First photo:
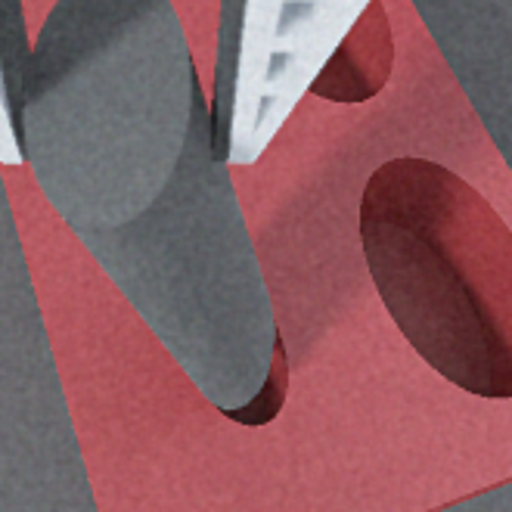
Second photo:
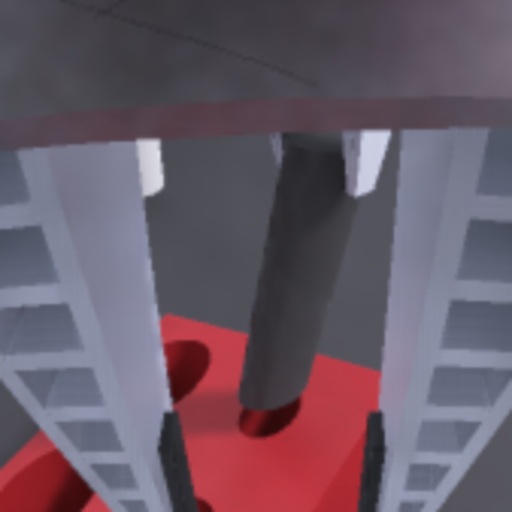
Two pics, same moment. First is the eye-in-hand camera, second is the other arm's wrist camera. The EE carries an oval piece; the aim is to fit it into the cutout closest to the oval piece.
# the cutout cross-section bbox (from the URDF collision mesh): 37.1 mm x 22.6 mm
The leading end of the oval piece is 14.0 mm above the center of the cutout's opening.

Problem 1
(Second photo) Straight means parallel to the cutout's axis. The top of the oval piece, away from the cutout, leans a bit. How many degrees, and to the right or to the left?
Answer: 10° to the right
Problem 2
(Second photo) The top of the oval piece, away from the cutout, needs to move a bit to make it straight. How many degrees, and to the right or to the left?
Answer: 10° to the left
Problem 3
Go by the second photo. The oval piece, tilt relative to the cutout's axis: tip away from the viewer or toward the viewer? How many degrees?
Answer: 7° away
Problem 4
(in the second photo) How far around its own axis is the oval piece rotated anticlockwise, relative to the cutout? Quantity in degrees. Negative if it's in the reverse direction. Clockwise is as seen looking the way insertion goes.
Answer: -19
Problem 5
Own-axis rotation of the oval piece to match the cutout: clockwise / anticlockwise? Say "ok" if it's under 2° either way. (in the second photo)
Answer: anticlockwise
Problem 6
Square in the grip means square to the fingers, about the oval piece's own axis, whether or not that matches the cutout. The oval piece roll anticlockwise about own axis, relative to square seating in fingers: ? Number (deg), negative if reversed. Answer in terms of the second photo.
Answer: 1
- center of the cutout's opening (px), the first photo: [233, 345]
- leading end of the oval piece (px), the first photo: [228, 327]
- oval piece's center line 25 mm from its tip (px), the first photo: [211, 295]
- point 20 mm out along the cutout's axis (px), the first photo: [241, 318]
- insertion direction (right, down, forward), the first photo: [-0.03, 0.51, 0.86]
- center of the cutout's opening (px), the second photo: [270, 410]
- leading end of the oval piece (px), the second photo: [273, 387]
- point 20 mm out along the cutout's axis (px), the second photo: [269, 372]
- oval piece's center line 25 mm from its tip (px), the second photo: [284, 341]
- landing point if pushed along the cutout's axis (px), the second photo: [274, 413]
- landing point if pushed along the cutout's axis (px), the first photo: [223, 345]
